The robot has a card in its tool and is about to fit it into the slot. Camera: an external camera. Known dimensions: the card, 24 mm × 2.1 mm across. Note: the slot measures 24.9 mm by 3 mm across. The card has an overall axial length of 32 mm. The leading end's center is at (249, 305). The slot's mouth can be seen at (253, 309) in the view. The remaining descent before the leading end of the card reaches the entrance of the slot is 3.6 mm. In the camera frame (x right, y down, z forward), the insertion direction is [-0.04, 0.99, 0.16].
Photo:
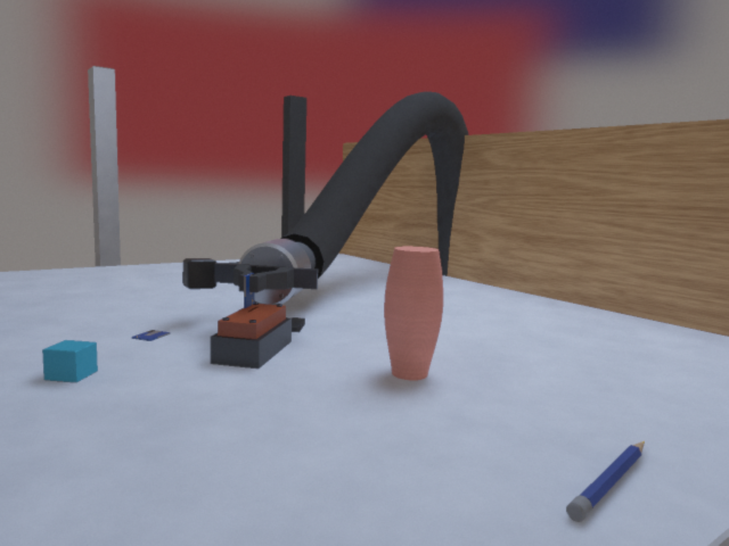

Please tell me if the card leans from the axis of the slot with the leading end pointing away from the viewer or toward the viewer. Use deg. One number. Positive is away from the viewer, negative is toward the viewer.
-0.7
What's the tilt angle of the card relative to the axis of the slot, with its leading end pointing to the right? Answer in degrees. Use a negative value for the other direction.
+0.3
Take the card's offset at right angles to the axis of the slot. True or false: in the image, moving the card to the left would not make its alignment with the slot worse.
False
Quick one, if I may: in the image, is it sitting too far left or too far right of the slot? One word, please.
left
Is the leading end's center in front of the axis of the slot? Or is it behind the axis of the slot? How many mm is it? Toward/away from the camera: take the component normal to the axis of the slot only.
Unclear from this view: somewhere between 11 mm in front and 10 mm behind. A closer look or another angle would help.
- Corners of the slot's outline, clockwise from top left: (246, 311), (256, 306), (259, 306), (249, 312)
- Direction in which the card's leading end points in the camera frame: [-0.03, 0.99, 0.15]
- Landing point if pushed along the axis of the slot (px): (249, 309)
